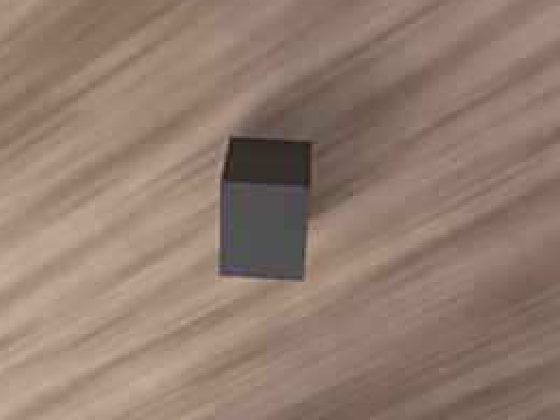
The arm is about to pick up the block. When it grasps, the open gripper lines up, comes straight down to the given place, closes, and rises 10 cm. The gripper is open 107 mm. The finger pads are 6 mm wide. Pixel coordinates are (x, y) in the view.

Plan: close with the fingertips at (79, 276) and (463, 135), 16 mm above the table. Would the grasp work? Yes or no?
Yes
